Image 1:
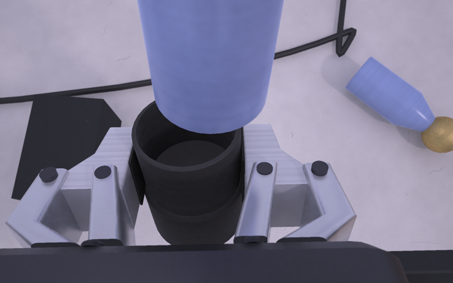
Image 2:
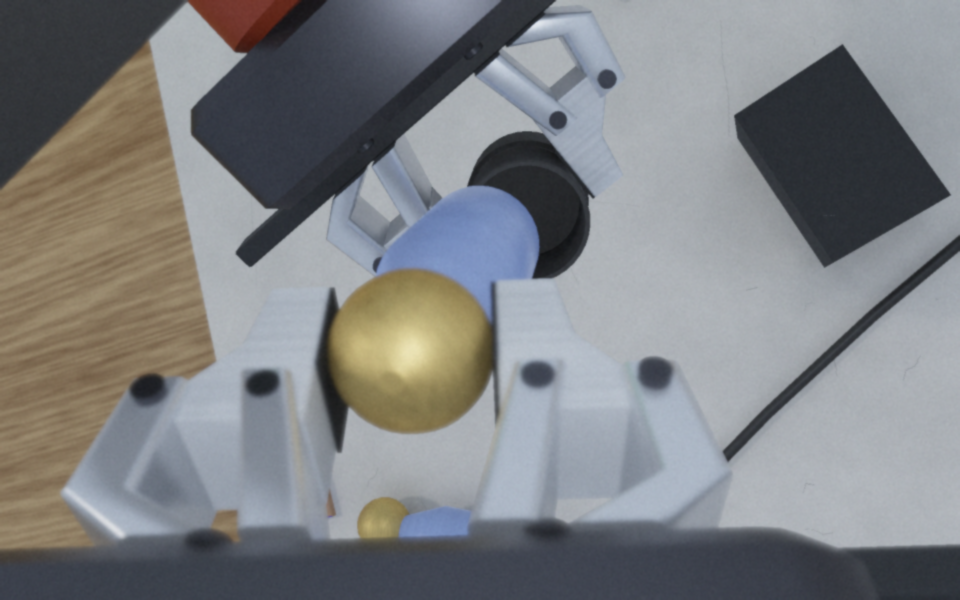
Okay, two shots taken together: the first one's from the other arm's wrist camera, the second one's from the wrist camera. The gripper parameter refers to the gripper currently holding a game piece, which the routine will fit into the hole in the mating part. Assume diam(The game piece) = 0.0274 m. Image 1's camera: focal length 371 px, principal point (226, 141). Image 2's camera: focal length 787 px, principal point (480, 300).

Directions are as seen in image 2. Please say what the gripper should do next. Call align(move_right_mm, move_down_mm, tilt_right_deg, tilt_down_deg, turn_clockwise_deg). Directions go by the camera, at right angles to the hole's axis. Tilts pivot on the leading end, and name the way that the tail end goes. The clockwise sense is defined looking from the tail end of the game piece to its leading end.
align(10.8, -0.3, 5, 1, 0)
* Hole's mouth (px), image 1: (186, 126)
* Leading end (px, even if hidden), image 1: (210, 90)
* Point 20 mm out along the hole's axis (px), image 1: (178, 73)
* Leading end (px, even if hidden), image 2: (480, 244)
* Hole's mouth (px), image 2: (526, 223)
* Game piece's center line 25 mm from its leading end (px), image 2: (462, 272)
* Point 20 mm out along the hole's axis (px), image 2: (526, 243)
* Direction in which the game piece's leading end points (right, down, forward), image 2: [0.15, -0.29, 0.94]
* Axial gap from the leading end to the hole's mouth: 19.7 mm
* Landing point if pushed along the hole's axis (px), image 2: (484, 224)
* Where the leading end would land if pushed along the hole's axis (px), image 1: (214, 142)
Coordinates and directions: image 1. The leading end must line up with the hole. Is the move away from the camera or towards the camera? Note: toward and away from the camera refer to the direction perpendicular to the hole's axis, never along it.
Away
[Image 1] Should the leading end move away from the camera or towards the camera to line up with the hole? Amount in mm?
7.6 mm away
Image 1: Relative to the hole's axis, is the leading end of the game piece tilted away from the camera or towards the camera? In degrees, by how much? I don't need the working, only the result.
5° away
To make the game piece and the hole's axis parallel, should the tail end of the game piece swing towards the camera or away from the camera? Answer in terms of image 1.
Away
